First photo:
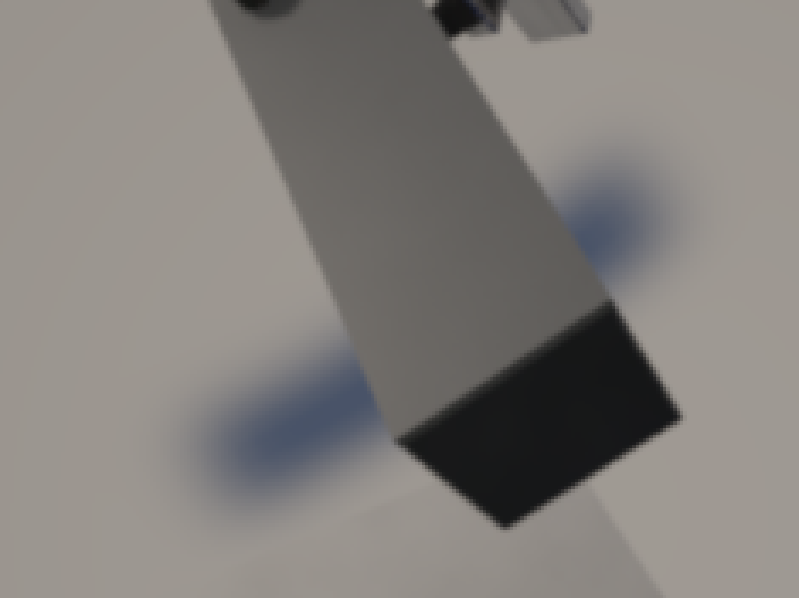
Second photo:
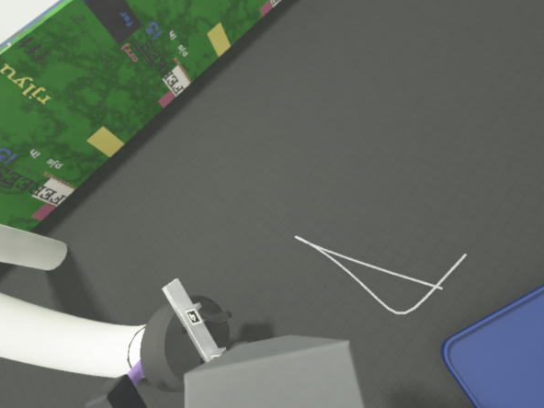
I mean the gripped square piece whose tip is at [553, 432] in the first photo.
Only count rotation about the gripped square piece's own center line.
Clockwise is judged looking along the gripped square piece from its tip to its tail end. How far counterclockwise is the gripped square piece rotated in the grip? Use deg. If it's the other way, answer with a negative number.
-10
